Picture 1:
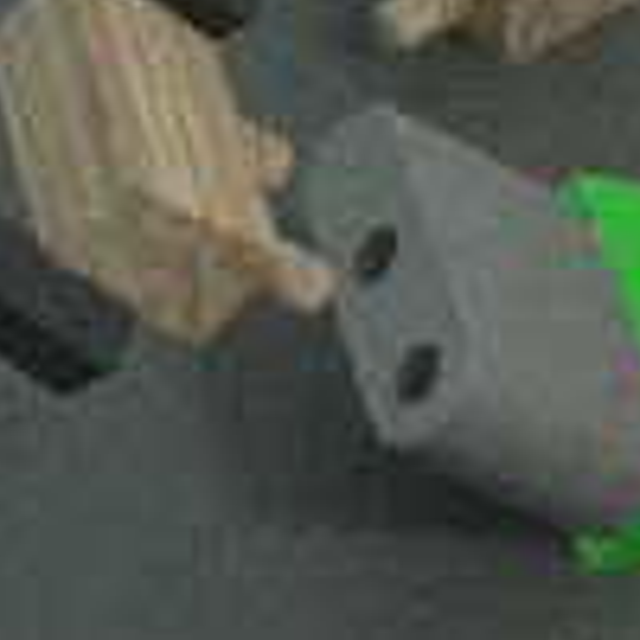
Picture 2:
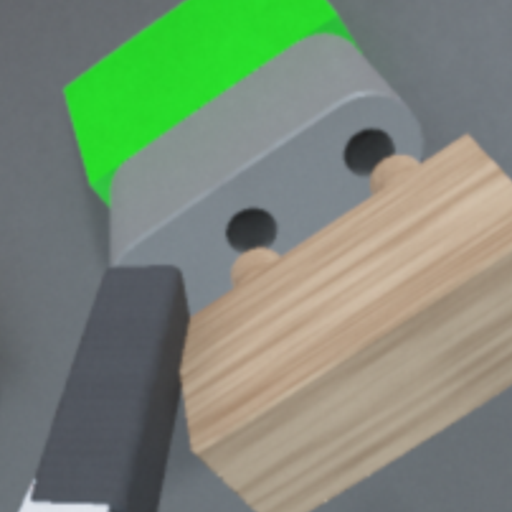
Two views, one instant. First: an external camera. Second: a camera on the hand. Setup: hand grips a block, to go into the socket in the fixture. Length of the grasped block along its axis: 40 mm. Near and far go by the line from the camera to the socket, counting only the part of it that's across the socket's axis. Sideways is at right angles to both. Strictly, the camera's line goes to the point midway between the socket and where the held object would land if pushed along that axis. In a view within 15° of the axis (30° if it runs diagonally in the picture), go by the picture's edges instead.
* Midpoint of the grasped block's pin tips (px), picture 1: [294, 228]
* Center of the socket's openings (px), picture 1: [395, 314]
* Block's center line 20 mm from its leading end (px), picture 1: [174, 169]
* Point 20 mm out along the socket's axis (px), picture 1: [281, 259]
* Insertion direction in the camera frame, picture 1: [0.70, 0.34, 0.63]
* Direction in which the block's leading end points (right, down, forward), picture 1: [0.70, 0.34, 0.63]
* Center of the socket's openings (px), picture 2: [310, 192]
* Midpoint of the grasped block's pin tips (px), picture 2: [326, 226]
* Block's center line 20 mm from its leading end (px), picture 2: [360, 297]
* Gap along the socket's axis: 23 mm
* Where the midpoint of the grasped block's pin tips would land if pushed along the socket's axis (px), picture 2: [297, 164]
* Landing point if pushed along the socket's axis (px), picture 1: [423, 291]
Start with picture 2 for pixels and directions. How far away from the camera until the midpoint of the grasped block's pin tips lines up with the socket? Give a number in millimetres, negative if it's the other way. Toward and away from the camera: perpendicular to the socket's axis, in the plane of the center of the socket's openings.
6
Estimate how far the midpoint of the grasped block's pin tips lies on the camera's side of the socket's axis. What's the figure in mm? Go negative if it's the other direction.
6
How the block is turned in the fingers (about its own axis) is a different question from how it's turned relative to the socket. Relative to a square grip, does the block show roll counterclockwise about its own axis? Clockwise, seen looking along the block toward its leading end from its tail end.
Yes
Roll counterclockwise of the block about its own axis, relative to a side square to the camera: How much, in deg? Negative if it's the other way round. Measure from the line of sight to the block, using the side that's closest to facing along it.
9
